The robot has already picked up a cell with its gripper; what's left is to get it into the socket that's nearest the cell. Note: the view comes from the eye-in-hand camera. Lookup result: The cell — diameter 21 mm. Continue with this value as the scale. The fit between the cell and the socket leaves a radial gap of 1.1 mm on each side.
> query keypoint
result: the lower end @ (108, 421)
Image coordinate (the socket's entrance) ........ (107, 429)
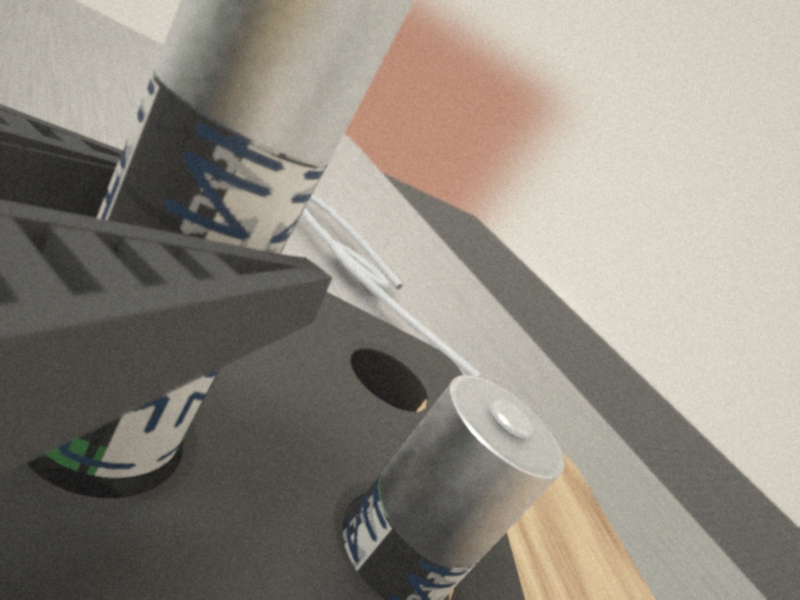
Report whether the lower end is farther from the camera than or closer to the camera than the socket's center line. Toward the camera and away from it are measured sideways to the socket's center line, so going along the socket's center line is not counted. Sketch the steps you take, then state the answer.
Lower end at (108, 421), socket at (107, 429)
Gap along the axis ≈ 2.2 mm
Pushed straight in, it lands at (102, 432)
Its miss has a component of 4.4 px closer to the camera
Scale that way ≈ 5.2 px/mm
Offset = 4.4 / 5.2 = 0.8 mm
=> Closer
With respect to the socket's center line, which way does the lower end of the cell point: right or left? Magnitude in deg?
1° right
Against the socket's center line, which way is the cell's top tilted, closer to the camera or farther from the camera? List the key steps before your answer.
Lower end at (108, 421)
50 mm back along its center line: (252, 105)
If it were straight, that would be at (259, 112)
The difference has a component of 2.5 px farther from the camera
At about 1.84 px/mm, that's 2.5 / 1.84 = 1.4 mm
Its top leans asin(1.4 / 50) = 2° that way, so its lower end points closer to the camera
=> Farther
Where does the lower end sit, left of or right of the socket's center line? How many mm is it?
0.4 mm left
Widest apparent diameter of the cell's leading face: 160 px
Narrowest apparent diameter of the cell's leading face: 104 px
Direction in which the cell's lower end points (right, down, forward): [-0.51, 0.79, 0.34]
